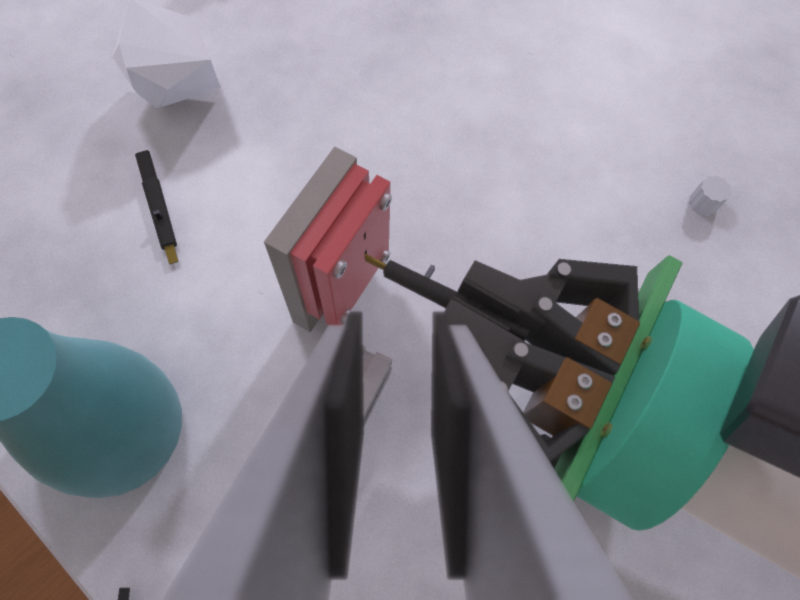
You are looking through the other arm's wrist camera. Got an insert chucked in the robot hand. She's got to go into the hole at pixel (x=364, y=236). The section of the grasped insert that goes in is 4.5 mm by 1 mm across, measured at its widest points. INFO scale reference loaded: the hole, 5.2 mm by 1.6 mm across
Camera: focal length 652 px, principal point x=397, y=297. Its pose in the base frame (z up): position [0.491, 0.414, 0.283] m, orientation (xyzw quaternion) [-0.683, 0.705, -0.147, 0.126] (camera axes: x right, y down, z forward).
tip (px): x=365, y=257
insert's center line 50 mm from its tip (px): x=487, y=317
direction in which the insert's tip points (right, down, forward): [-0.87, -0.44, 0.24]
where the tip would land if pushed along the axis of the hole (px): x=356, y=252
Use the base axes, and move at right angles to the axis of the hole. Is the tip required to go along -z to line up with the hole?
no
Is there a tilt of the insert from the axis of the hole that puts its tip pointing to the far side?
yes
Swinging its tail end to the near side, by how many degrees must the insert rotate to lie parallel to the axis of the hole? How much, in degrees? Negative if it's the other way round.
-4
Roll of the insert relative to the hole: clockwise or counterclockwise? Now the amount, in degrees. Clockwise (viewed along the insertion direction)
Unclear from this view: somewhere between 10° clockwise and 29° counterclockwise. I'd look again from closer, or from another side.
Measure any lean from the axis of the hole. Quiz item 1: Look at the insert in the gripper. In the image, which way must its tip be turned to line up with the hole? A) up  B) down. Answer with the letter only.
A
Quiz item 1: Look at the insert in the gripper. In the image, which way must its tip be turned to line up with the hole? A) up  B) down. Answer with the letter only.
A
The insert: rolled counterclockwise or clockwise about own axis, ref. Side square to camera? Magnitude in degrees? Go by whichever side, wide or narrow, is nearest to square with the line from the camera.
Hard to tell from this view: probably between 27° clockwise and 11° counterclockwise. A closer look or another angle would help.
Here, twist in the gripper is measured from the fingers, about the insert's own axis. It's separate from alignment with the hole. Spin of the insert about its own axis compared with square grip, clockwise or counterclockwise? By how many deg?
Unclear from this view: somewhere between 18° clockwise and 21° counterclockwise. I'd look again from closer, or from another side.
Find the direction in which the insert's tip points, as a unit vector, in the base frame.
[0.53, 0.85, -0.07]
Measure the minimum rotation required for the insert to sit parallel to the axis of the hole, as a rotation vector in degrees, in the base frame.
[4, -2, 0]
